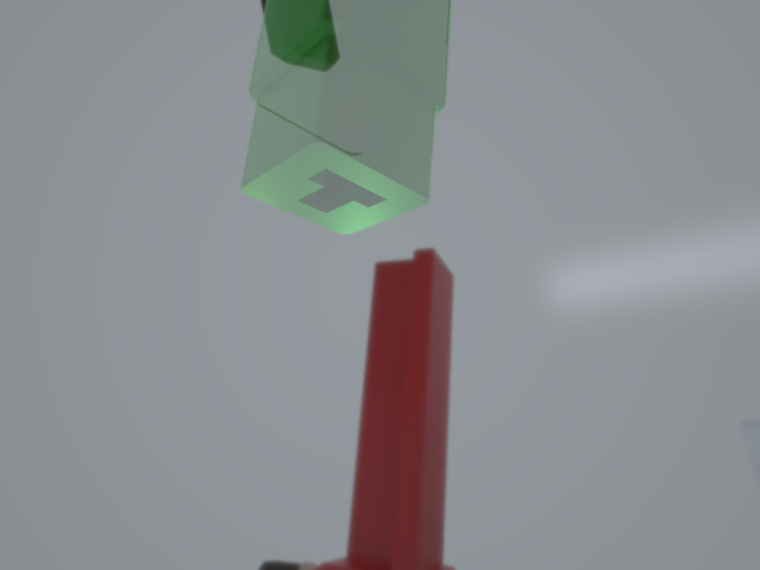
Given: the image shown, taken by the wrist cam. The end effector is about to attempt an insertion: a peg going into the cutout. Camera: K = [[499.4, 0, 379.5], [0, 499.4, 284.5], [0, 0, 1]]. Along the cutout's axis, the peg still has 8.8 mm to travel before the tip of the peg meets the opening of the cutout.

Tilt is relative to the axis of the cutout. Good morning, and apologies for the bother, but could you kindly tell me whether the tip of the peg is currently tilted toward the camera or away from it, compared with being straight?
Away
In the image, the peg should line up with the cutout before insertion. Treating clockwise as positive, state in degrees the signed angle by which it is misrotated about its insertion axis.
+24°
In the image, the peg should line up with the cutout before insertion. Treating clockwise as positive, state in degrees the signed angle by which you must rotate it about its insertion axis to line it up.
-24°
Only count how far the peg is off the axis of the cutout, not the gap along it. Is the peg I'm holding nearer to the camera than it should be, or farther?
It's farther than it should be.
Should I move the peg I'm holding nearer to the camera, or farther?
I should move it nearer.
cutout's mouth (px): (333, 196)
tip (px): (411, 263)
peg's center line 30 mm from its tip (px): (396, 488)
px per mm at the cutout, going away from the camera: 3.1
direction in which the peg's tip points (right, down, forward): [0.09, -0.93, 0.35]
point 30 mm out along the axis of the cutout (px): (307, 406)
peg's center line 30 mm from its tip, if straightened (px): (395, 487)
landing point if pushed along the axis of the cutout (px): (415, 208)
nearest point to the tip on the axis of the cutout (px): (326, 252)
